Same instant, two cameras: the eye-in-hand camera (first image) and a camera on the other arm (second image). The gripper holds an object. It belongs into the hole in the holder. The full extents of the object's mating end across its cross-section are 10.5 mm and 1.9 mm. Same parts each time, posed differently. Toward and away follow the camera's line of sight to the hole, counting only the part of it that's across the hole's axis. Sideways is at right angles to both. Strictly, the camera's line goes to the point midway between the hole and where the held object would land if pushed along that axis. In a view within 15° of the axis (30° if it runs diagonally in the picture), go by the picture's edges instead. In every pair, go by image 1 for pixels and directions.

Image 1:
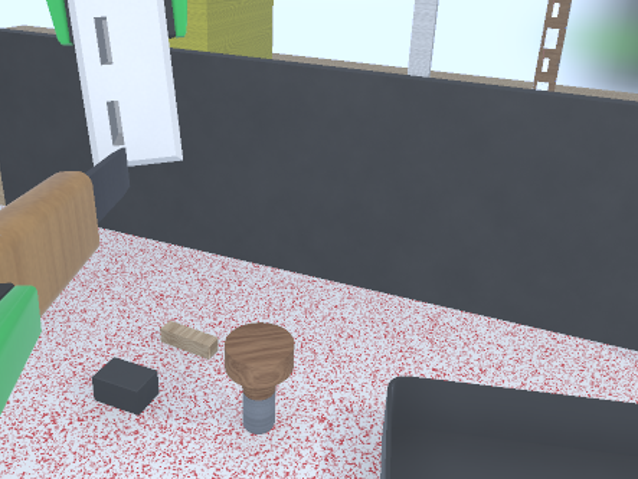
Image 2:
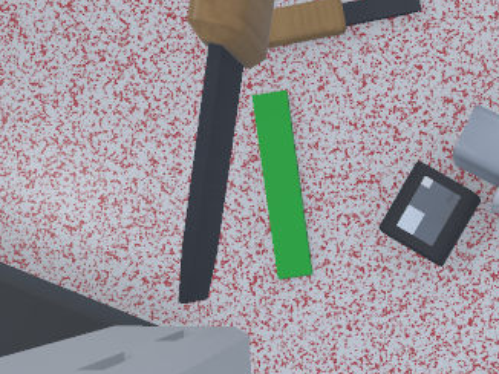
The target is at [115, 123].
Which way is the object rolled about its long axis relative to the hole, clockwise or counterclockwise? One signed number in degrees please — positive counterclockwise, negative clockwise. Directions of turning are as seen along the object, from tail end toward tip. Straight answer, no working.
-2

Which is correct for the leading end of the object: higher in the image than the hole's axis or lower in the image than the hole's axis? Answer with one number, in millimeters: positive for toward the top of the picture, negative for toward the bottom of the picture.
-10.6

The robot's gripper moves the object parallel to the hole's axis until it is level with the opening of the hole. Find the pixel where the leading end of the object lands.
[126, 163]

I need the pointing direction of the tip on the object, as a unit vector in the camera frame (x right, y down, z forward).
[-0.05, -0.25, 0.97]

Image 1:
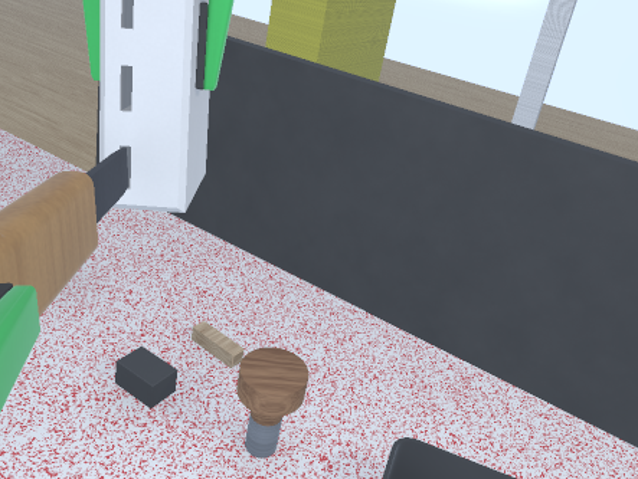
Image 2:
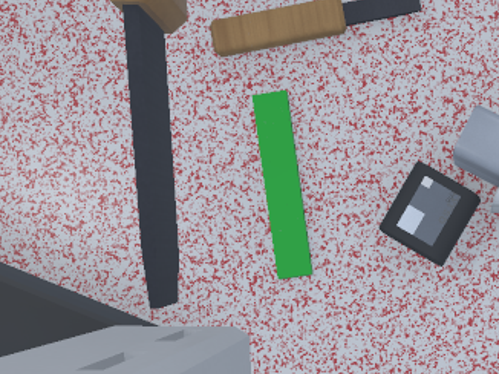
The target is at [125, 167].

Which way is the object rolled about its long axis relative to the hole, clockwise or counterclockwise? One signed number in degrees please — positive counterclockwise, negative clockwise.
4

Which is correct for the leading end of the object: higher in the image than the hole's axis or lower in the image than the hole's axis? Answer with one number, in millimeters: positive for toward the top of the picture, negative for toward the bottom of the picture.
1.2

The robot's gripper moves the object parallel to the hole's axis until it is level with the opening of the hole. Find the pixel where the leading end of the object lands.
[130, 163]

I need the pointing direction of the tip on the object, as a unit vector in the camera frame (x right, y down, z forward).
[-0.05, -0.25, 0.97]

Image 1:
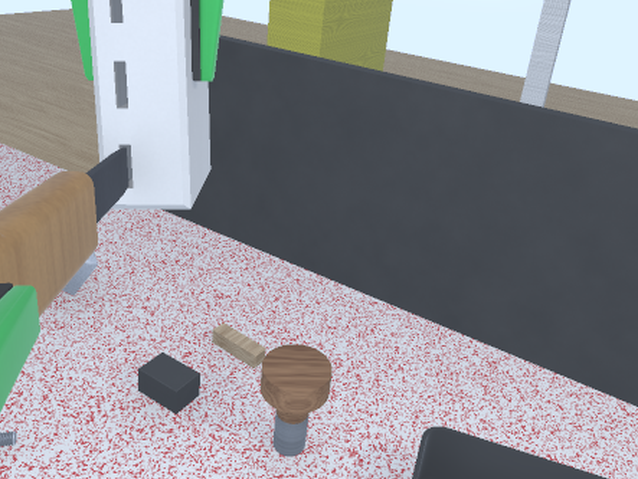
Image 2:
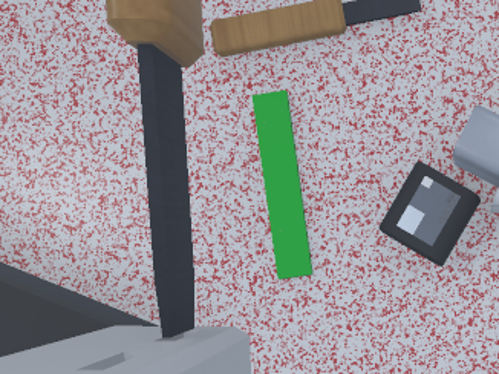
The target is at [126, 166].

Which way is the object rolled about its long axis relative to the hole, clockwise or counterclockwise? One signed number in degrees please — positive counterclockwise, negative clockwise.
0

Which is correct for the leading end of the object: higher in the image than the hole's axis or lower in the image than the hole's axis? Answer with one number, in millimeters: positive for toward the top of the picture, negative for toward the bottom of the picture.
0.0

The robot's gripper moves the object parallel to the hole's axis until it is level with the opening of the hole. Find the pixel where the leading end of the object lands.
[126, 166]

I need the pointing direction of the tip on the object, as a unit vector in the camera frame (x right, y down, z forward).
[-0.05, -0.25, 0.97]

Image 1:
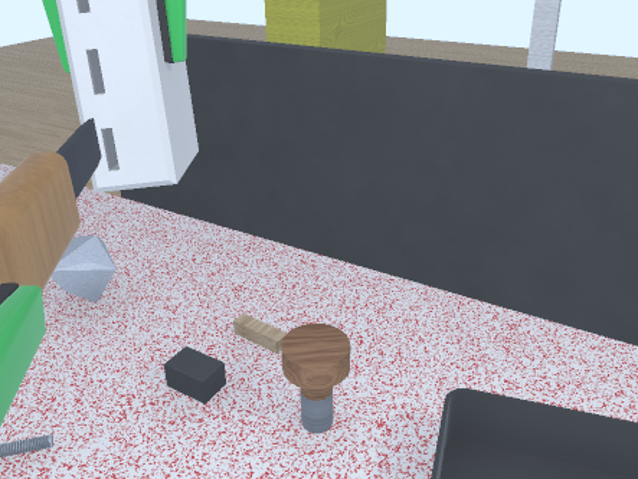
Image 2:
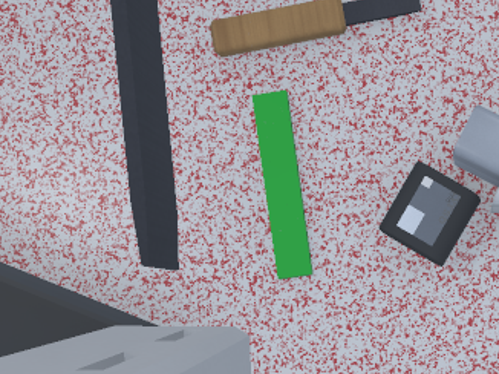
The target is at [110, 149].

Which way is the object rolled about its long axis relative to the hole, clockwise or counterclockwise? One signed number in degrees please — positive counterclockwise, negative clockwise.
-1

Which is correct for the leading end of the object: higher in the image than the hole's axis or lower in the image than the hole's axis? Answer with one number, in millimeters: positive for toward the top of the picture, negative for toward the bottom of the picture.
5.0

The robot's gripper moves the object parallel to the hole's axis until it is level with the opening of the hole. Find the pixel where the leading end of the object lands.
[106, 131]

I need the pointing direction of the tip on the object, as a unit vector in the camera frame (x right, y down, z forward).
[-0.12, -0.34, 0.93]

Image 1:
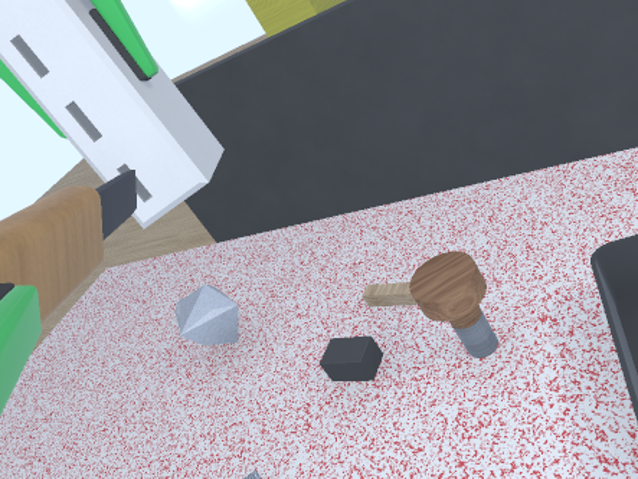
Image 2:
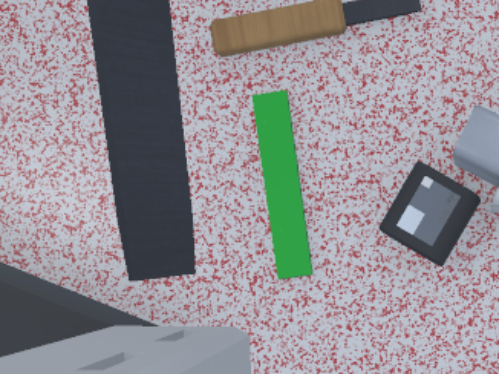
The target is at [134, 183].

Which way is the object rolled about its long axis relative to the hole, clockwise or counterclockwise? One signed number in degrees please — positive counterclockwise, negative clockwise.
-36

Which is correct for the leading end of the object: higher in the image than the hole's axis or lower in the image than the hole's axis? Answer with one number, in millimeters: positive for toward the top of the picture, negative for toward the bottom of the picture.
0.6

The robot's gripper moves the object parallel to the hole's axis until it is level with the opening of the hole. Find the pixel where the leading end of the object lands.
[141, 180]

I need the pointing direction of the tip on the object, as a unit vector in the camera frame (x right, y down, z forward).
[-0.03, -0.18, 0.98]

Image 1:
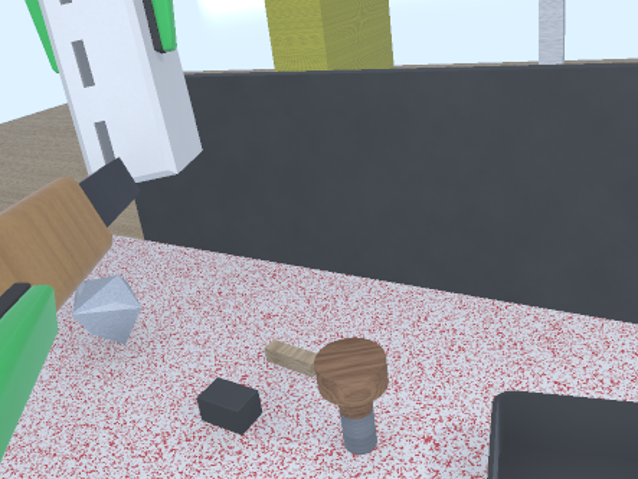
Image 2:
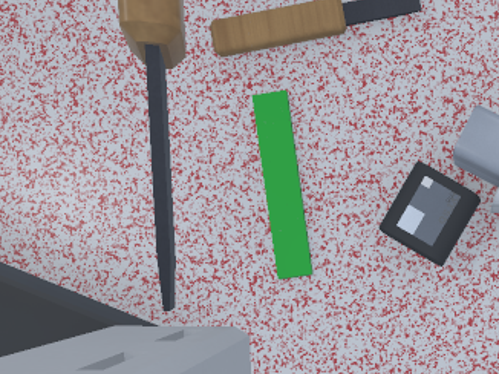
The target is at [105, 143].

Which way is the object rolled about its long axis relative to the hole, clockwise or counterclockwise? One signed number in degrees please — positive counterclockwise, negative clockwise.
16

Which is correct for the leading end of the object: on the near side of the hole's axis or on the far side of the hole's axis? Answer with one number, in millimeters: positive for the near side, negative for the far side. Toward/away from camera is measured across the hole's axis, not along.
2.0

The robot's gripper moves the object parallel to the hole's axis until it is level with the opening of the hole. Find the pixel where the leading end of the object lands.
[131, 172]

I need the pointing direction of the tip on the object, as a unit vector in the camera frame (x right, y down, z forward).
[-0.04, -0.23, 0.97]
